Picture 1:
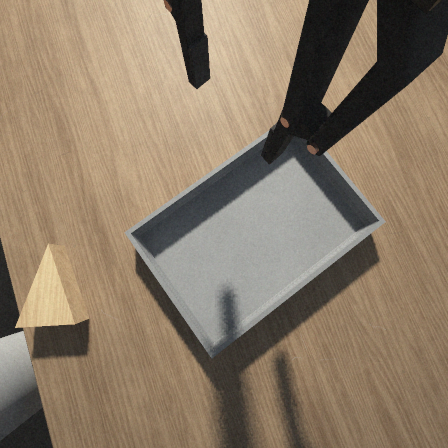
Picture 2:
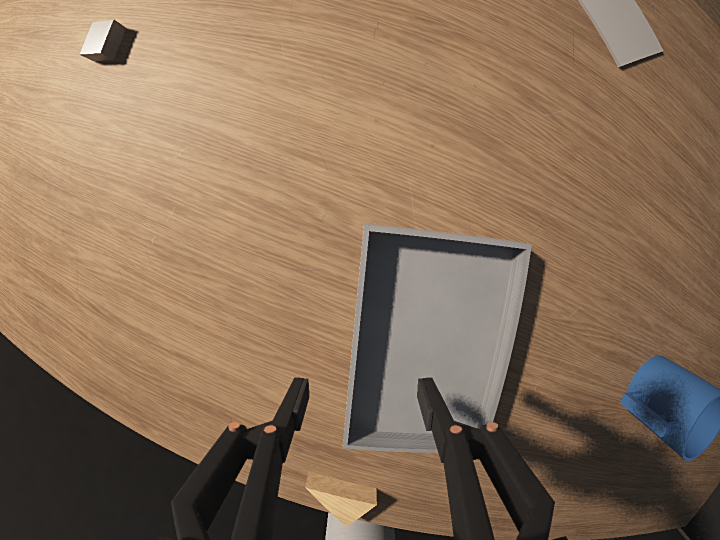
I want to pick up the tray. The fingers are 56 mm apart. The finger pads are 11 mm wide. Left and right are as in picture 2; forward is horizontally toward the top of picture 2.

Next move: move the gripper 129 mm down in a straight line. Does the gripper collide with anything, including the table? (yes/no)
yes
